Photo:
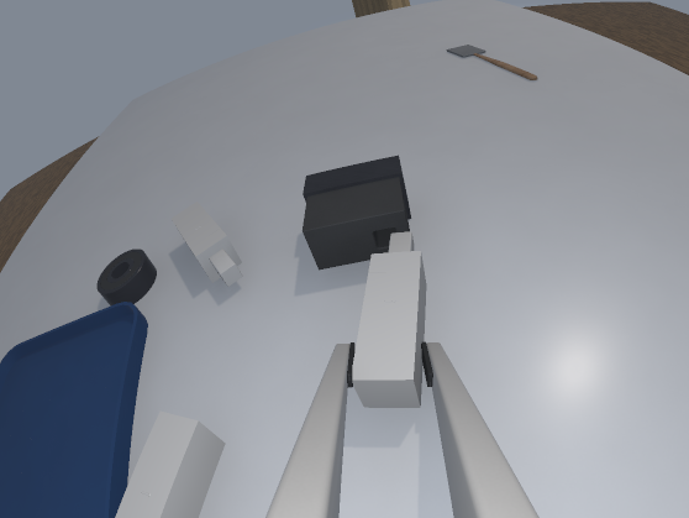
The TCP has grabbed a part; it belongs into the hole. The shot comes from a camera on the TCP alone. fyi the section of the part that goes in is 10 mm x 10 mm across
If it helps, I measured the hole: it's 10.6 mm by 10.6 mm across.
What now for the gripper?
Swing the part's tail end 9.1° to the right, pivoting on its tip. Shift the part 8 mm to the left and 1 mm away from the viewer. Then slide it straight in.

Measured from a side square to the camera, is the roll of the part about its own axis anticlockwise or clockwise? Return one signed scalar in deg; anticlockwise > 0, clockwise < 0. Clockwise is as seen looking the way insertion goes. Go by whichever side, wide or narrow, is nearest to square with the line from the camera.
12.9
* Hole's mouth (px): (386, 238)
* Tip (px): (402, 240)
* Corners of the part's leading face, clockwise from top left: (391, 233), (411, 231), (414, 246), (394, 248)
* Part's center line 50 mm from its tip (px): (394, 326)
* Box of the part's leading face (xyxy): [391, 231, 414, 248]
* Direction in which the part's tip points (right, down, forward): [0.09, -0.73, 0.68]
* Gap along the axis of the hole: 4 mm
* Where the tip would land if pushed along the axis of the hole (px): (402, 235)
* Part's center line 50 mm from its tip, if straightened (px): (414, 323)
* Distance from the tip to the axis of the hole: 8 mm
